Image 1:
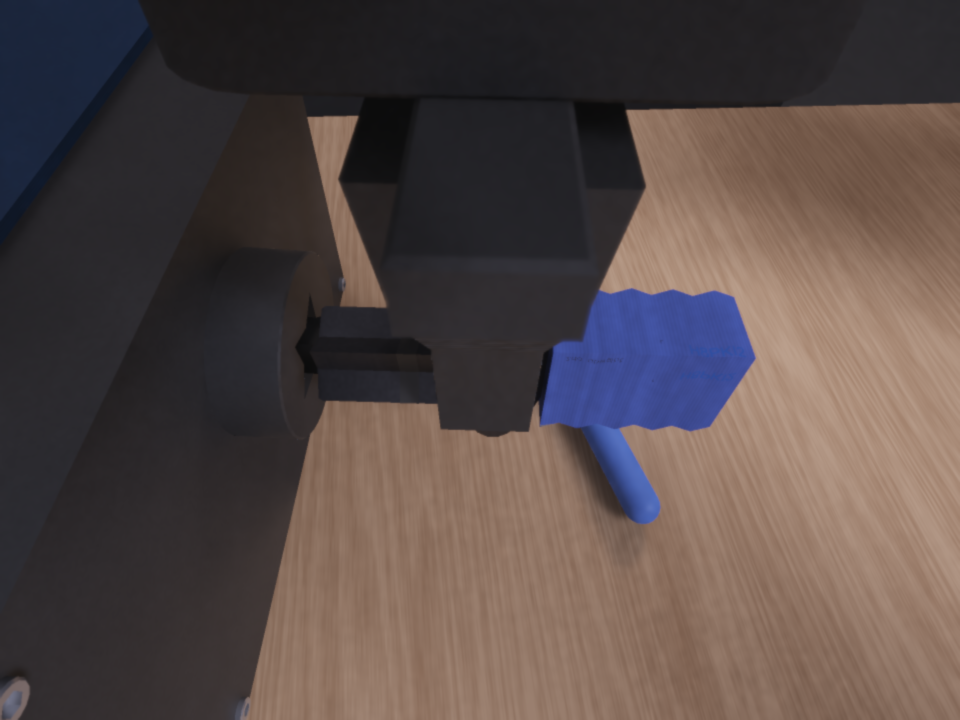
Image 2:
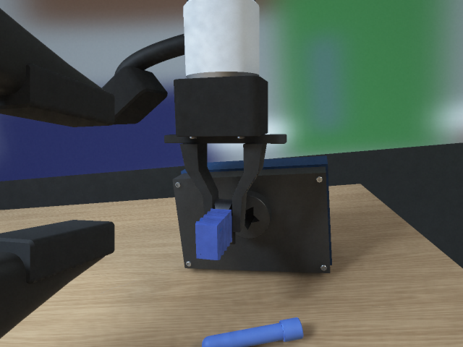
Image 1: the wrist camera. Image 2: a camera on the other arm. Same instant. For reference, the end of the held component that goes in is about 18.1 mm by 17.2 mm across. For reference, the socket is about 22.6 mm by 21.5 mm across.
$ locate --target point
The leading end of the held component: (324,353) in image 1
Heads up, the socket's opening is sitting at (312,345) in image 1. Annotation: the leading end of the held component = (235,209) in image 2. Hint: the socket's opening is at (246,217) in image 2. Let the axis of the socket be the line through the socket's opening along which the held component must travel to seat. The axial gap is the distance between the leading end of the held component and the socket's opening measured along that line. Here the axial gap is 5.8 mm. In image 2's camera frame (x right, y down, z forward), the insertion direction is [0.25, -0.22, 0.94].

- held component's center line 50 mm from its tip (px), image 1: (580,360)
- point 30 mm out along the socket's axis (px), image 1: (450,354)
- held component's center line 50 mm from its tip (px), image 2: (218,228)
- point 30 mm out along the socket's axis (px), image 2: (238,230)
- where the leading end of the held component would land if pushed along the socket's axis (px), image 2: (237,207)
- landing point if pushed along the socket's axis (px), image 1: (294,351)
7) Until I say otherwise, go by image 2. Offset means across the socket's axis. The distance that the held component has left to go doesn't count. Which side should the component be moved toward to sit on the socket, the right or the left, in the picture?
right
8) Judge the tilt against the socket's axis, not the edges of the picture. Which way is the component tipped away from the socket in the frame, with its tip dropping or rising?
dropping
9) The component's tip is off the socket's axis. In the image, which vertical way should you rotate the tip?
Up
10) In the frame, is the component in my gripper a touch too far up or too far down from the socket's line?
up
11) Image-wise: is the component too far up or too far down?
Too far up
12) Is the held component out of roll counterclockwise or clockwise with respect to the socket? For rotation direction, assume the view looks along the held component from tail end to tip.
clockwise
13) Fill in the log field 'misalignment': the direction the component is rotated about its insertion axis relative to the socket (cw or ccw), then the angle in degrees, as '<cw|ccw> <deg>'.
cw 4
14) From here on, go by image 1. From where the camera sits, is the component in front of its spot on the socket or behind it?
in front
